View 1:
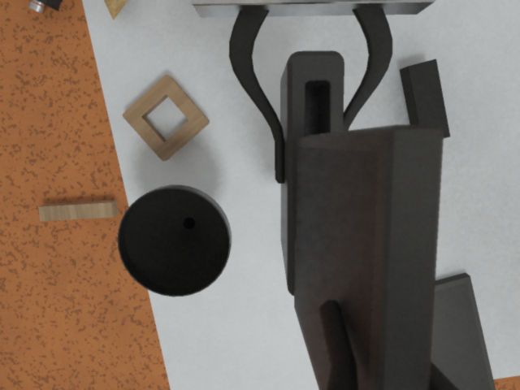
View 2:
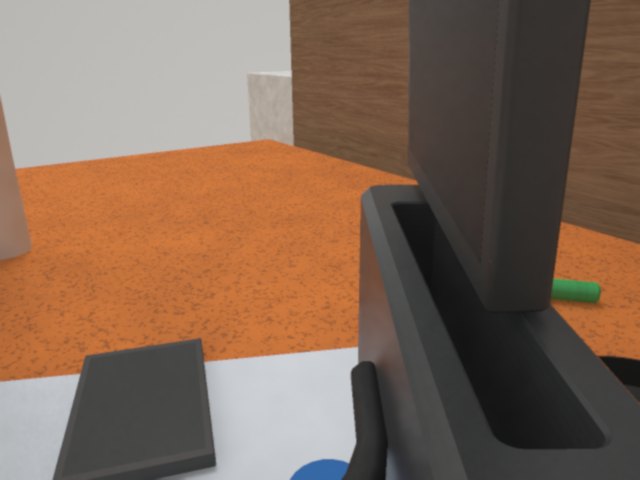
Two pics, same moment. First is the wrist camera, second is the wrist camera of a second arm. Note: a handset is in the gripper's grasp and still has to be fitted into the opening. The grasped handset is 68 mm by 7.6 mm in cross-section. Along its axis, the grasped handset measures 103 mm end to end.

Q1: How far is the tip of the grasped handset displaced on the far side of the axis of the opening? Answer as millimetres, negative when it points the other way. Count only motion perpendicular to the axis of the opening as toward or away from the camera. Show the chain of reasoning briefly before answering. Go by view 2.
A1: Tip at (454, 214), opening at (453, 269)
Gap along the axis ≈ 2.1 mm
Pushed straight in, it lands at (453, 225)
Its miss has a component of 43.7 px further from the camera
Scale that way ≈ 2.17 px/mm
Offset = 43.7 / 2.17 = 20.1 mm
Final answer: 20.1
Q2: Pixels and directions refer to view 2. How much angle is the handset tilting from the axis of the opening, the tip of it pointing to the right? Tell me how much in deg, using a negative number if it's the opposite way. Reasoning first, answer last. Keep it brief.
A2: Tip at (454, 214)
30 mm back along its center line: (463, 33)
If it were straight, that would be at (470, 32)
The difference has a component of 6.7 px to the left
At about 6.62 px/mm, that's 6.7 / 6.62 = 1.0 mm
Its back end leans asin(1.0 / 30) = 2° that way, so its tip points to the right
Final answer: 2
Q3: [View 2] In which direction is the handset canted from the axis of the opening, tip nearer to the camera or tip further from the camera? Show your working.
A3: If it were straight, the handset would be seen about 73° from end-on
It's seen about 70° from end-on
Its back end leans 73 - 70 = 3° nearer to the camera, so its tip points further from the camera
Final answer: further
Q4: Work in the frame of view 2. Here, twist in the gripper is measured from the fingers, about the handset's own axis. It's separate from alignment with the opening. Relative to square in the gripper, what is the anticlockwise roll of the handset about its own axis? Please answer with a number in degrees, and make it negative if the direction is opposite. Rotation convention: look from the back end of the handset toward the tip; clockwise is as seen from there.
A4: -1
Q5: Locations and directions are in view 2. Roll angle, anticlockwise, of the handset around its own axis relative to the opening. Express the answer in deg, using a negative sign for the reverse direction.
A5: -1
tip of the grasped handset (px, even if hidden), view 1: (304, 224)
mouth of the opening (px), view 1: (316, 173)
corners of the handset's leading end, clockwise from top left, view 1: (297, 137), (314, 138), (311, 307), (295, 307)
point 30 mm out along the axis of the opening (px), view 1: (328, 185)
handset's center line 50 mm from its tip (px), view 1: (331, 260)
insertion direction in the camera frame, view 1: [0.01, -0.17, 0.99]
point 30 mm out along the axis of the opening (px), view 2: (473, 47)
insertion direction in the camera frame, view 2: [0.01, 0.94, 0.35]
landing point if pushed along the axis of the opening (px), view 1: (304, 223)
